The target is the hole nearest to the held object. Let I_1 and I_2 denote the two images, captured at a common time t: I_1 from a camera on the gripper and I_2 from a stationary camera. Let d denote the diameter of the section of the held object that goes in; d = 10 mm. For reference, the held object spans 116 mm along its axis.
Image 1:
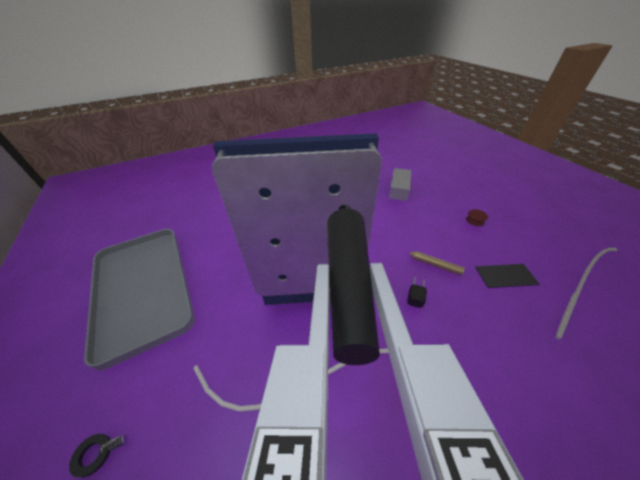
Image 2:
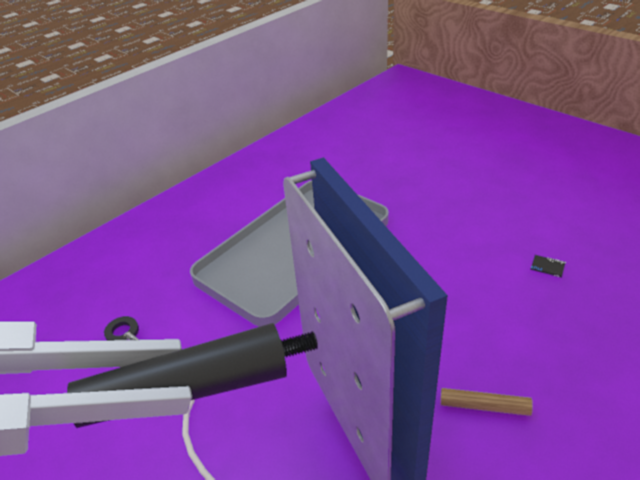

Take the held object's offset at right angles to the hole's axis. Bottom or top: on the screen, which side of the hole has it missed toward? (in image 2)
bottom

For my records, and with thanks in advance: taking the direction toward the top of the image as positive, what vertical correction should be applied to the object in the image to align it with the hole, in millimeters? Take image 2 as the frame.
+5.3 mm

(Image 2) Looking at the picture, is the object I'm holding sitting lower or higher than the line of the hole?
lower

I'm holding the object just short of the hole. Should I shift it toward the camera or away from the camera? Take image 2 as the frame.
I should shift it away from the camera.

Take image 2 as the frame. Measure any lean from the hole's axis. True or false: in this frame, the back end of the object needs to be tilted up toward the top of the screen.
False
